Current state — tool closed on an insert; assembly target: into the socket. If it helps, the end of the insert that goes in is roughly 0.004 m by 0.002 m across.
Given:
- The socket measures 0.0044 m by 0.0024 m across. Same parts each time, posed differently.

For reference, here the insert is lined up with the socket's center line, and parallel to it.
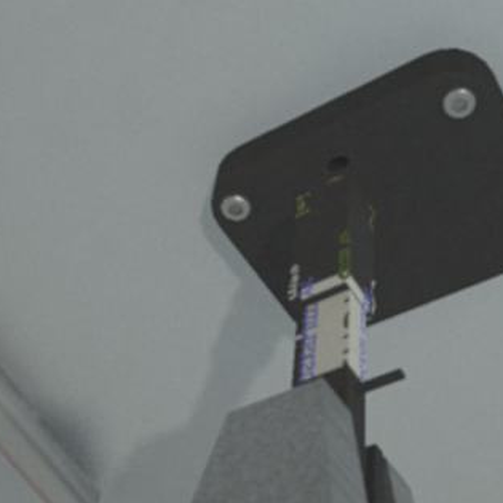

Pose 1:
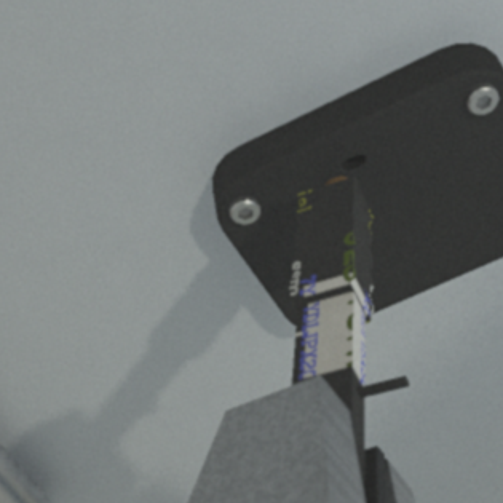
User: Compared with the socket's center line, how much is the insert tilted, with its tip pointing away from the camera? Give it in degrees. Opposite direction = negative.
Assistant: 7
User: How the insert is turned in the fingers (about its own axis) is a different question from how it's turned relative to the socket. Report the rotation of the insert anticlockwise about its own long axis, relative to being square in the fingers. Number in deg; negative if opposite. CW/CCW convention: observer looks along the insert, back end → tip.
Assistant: -8
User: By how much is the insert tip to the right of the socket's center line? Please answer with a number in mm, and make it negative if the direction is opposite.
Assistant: -3
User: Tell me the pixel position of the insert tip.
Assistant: (336, 182)
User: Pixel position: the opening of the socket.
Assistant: (353, 163)
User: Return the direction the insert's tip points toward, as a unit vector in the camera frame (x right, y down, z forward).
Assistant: [0.03, -0.70, 0.72]

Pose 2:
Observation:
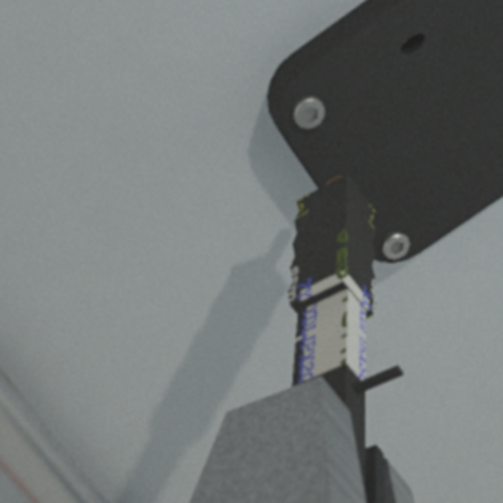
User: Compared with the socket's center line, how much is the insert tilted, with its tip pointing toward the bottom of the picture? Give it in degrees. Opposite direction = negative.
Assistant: -7
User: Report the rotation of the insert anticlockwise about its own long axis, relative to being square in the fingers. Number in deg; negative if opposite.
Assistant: 3
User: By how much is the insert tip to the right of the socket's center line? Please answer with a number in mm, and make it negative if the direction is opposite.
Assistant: -13
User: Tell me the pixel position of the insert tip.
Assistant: (336, 182)
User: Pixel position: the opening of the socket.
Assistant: (413, 44)
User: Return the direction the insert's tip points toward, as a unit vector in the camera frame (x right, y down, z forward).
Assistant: [0.03, -0.70, 0.72]

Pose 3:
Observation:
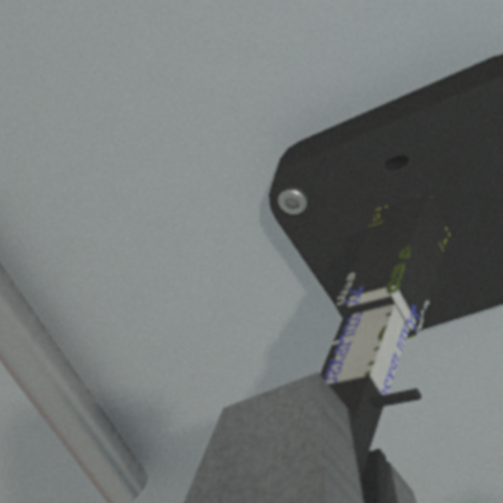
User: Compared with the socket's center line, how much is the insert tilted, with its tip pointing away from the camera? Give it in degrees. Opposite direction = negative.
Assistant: 0
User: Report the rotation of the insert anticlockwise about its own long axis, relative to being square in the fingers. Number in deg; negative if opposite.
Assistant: 0
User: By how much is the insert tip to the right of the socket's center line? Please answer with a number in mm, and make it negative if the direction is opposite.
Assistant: 5
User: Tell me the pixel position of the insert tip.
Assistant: (420, 200)
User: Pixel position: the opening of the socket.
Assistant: (396, 163)
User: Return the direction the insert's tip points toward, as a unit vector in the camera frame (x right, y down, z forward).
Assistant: [0.26, -0.66, 0.71]

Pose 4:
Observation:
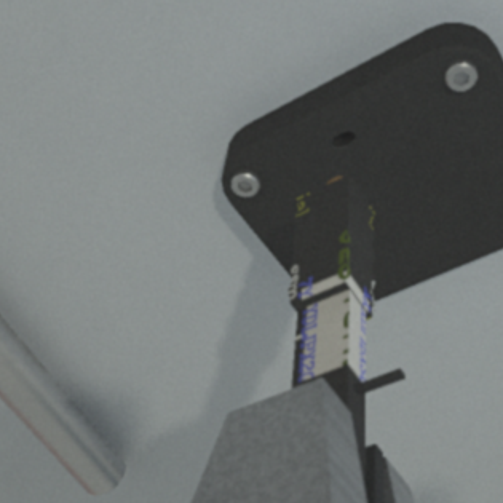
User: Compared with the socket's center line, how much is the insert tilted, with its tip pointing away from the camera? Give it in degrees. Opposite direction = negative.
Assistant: 2
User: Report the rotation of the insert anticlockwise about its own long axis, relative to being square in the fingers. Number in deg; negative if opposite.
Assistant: 0
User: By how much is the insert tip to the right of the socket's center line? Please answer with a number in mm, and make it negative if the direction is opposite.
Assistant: -1
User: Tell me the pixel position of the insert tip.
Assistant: (336, 182)
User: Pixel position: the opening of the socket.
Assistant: (343, 140)
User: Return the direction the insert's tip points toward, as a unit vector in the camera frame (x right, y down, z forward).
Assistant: [0.03, -0.70, 0.72]

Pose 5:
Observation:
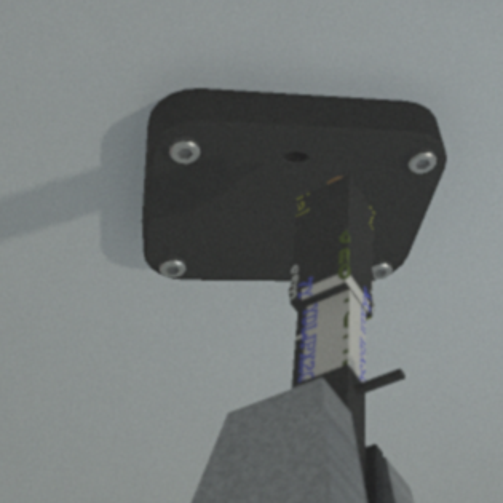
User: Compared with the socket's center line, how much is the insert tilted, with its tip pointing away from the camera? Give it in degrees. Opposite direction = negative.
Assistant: 14
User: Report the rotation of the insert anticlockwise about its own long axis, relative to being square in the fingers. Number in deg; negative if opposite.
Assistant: 0
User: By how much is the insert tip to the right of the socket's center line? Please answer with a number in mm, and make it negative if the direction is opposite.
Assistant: 6
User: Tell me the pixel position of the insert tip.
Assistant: (336, 182)
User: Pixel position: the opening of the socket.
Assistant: (296, 157)
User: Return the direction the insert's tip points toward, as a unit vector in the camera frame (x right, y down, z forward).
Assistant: [0.03, -0.70, 0.72]

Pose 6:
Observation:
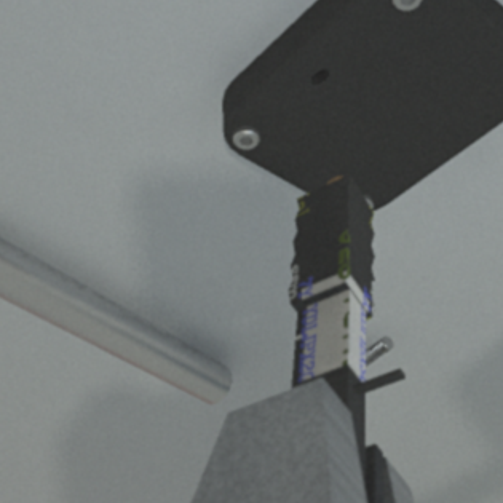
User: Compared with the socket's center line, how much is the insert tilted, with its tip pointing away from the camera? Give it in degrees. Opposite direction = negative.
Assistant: 15
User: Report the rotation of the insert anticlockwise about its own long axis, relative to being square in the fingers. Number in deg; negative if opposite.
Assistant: 0
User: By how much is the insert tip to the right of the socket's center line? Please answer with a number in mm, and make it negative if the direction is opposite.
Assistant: 1
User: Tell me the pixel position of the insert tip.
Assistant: (336, 182)
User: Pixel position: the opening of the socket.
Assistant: (319, 78)
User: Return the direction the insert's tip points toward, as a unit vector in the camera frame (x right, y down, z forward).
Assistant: [0.03, -0.70, 0.72]

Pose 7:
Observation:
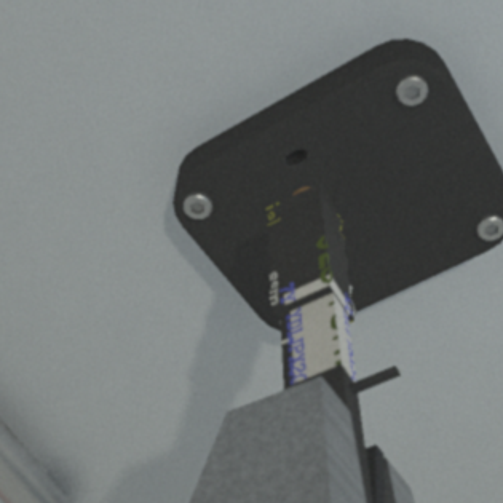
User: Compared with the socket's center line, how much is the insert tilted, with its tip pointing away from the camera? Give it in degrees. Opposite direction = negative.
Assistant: 0
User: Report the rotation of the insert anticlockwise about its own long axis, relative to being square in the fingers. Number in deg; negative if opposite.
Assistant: -3
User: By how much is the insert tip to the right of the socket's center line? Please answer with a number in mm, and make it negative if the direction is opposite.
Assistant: 1
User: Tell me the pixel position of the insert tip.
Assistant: (302, 193)
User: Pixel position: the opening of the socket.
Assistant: (296, 158)
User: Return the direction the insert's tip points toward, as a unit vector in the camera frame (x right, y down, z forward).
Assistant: [-0.07, -0.67, 0.74]
